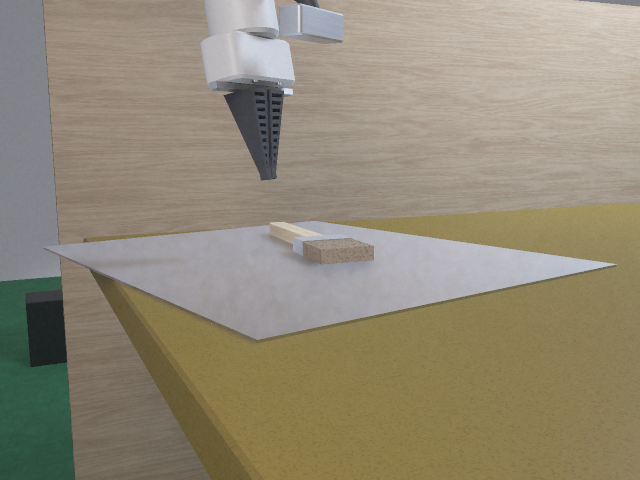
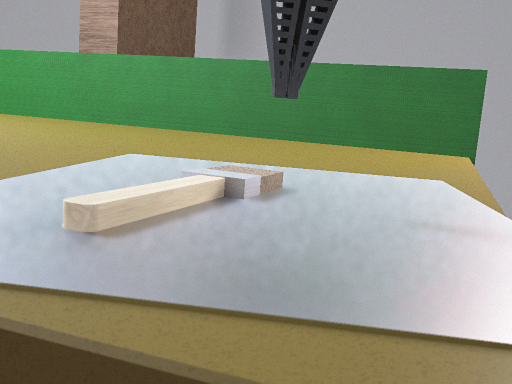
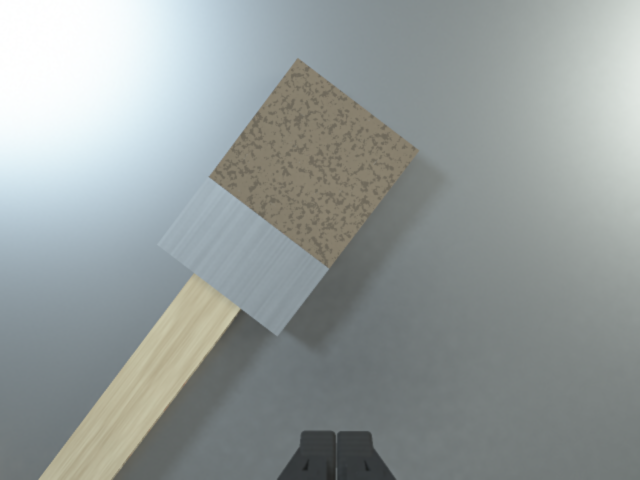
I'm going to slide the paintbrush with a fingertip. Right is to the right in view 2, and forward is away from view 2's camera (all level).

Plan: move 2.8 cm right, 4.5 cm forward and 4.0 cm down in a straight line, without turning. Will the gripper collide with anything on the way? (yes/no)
no
